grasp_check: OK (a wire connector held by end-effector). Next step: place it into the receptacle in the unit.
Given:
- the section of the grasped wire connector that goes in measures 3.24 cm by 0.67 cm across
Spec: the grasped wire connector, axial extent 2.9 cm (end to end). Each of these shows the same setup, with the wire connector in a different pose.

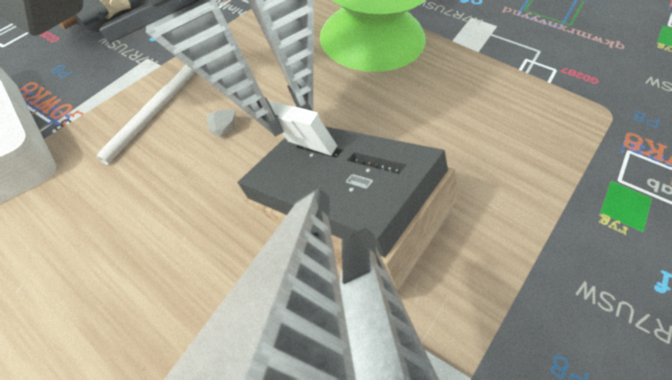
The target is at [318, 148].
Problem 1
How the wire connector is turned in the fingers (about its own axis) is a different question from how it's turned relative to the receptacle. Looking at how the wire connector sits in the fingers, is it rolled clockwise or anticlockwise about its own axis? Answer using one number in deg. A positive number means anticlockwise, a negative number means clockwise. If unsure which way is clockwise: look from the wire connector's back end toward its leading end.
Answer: 30

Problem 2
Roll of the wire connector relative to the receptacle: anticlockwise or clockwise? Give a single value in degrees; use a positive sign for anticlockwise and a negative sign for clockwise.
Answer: 1

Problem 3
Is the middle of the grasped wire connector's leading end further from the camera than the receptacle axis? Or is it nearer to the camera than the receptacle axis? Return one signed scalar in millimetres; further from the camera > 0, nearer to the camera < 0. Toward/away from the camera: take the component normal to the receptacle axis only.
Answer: 3.1

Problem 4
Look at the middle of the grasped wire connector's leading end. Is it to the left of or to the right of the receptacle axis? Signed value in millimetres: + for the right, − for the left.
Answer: -2.3

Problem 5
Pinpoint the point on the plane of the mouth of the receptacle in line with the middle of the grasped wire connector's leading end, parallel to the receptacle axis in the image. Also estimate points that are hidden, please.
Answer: [313, 147]

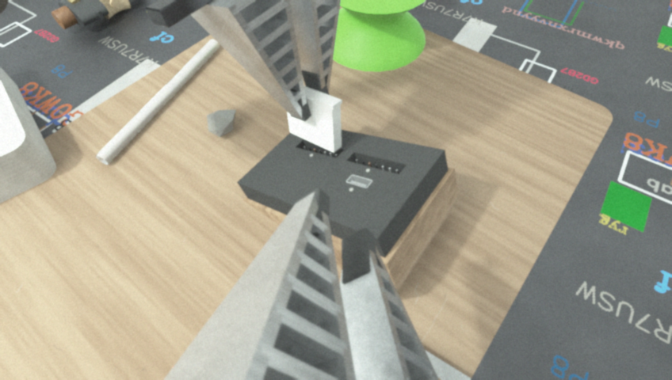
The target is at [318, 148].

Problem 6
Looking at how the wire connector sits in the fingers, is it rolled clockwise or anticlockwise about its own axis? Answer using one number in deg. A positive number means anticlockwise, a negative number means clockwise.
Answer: -1

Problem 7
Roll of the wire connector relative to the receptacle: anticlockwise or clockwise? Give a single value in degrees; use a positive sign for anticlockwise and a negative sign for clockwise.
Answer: 0

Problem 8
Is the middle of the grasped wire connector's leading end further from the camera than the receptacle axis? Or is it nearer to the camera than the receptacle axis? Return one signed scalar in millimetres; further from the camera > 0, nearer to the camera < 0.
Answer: -0.2

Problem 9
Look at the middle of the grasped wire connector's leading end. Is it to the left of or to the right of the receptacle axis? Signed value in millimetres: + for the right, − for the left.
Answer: 0.1

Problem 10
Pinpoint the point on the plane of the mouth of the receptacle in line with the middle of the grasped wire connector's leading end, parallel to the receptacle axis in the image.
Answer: [319, 148]

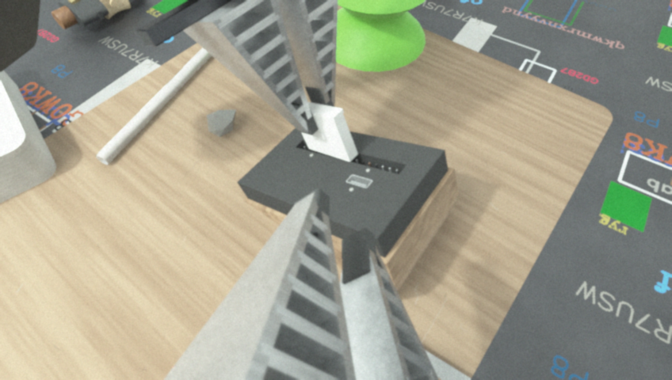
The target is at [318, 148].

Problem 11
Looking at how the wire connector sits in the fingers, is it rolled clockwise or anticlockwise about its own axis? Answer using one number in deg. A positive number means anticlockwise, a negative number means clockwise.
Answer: 0

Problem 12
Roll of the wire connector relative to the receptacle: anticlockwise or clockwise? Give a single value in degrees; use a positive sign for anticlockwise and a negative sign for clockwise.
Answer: -3

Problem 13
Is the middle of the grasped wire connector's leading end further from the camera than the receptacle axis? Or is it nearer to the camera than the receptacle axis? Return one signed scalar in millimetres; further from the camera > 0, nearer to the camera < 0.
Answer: -8.7

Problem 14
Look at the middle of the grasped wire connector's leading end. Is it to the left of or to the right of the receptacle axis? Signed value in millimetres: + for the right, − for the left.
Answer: 6.5

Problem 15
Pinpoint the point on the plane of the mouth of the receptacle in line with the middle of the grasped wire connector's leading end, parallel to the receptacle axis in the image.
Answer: [332, 151]

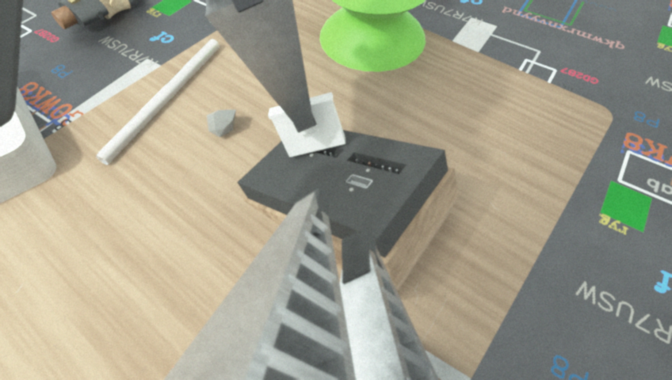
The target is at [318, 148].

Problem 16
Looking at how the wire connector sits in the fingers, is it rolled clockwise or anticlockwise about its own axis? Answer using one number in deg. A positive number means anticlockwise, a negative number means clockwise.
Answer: -15

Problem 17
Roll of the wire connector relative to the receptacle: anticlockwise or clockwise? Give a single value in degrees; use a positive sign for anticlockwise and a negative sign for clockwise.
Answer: 39

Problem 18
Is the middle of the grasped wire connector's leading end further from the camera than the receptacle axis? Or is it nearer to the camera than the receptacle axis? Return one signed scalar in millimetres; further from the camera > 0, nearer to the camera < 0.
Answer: -2.0

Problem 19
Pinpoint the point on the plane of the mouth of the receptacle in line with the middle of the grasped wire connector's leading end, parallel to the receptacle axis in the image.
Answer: [318, 150]

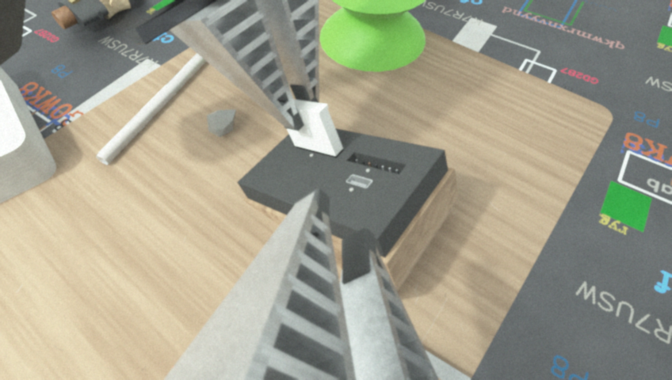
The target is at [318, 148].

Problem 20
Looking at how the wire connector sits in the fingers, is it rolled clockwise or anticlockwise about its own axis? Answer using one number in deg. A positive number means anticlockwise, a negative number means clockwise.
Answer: 0

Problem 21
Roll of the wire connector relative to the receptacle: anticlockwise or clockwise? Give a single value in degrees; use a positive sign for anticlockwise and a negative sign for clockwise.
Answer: 0

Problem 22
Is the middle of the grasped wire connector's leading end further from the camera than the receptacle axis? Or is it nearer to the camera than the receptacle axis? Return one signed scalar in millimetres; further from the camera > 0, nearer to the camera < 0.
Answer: 0.0

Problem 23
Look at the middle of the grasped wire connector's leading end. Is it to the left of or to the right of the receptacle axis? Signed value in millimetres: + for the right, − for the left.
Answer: 0.0

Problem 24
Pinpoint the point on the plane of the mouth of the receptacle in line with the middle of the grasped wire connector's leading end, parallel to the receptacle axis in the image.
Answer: [318, 148]

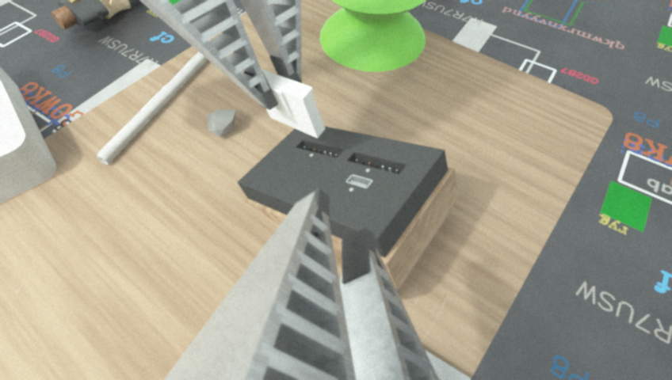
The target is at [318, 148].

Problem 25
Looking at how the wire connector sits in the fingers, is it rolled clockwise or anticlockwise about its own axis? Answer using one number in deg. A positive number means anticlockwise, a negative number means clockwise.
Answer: 13

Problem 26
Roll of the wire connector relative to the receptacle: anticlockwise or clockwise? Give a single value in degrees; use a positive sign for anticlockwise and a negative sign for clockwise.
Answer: -1

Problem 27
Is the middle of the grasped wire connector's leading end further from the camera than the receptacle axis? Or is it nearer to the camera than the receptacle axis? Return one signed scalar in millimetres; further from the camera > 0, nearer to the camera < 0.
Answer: -4.4

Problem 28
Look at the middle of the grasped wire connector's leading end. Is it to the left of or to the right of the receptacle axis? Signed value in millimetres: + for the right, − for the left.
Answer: -5.0

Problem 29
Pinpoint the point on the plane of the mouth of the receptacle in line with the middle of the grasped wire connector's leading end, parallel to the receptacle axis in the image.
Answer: [312, 156]

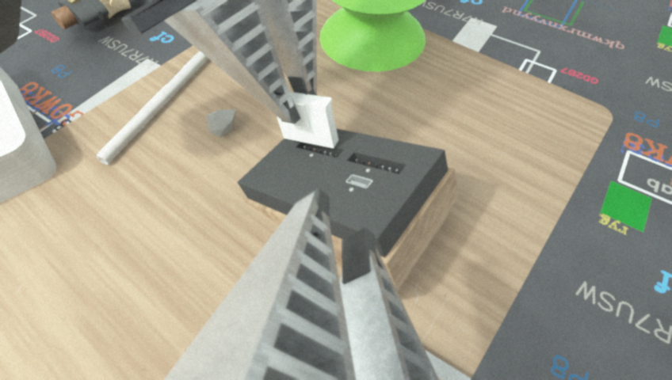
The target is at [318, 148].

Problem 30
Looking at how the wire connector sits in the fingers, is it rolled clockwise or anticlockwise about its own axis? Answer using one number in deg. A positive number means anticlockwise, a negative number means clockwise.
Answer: 12

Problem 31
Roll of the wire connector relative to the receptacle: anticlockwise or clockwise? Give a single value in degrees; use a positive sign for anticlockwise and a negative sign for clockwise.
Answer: 12

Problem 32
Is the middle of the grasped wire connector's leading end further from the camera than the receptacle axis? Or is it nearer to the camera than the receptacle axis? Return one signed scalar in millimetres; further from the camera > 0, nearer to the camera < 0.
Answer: 5.6

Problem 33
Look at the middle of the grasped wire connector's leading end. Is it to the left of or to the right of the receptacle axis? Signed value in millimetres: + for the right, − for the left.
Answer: -2.0

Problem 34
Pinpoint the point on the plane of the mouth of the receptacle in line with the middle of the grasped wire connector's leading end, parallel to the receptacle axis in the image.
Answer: [313, 144]

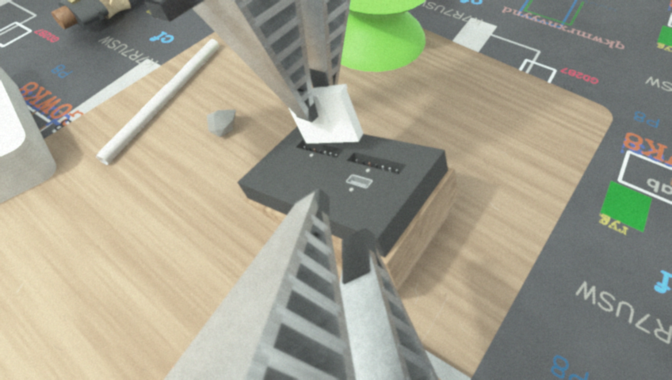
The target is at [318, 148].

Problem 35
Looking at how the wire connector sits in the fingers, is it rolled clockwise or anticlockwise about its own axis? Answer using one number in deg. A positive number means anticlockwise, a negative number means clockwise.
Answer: 14

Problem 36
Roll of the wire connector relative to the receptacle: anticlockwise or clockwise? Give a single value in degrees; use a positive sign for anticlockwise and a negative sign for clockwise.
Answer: 14

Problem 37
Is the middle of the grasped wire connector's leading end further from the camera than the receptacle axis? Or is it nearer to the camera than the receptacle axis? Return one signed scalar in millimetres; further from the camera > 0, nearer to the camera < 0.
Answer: -11.9

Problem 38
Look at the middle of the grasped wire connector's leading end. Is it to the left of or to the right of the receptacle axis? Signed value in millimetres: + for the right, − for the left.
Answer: 9.9

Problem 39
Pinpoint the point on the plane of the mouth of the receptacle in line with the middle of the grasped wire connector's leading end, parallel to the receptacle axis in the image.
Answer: [339, 152]
